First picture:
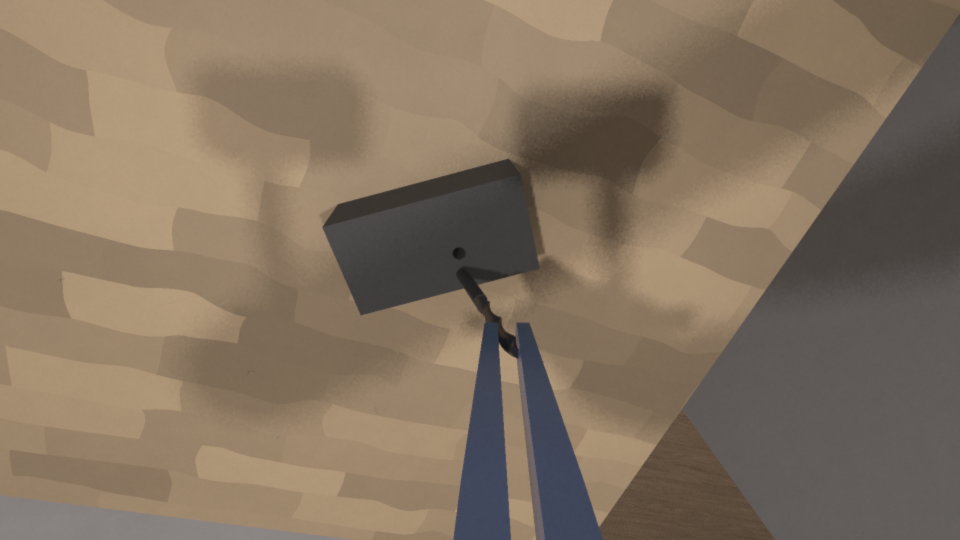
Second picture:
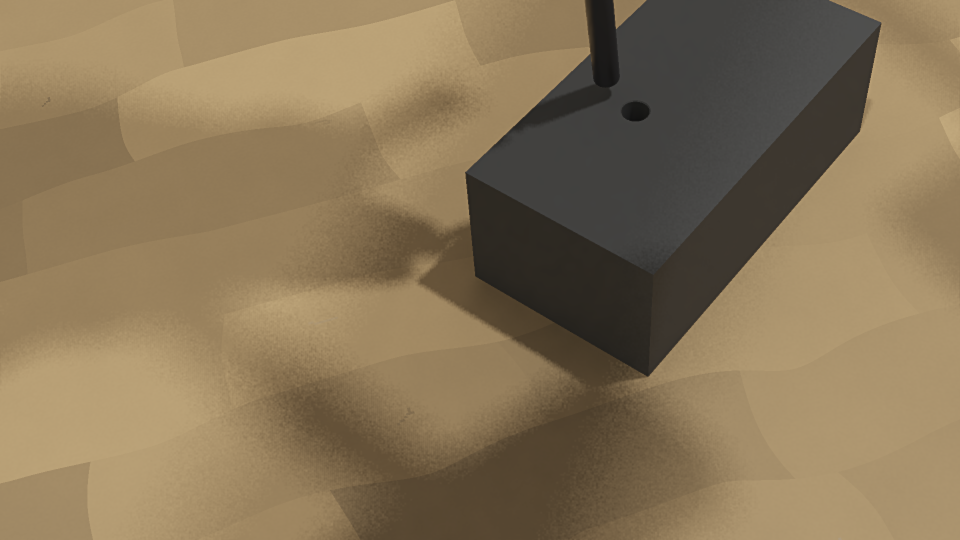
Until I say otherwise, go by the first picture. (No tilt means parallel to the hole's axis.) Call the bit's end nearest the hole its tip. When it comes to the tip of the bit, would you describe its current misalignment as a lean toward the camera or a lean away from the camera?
Away
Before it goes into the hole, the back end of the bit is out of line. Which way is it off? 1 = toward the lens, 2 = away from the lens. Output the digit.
1
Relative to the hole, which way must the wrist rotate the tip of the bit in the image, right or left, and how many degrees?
Right, 10 degrees
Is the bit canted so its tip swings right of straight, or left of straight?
Left
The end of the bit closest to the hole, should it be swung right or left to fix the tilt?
It should be swung right.
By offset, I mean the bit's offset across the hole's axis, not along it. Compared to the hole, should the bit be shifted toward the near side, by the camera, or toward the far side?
Toward the near side, 9 mm.
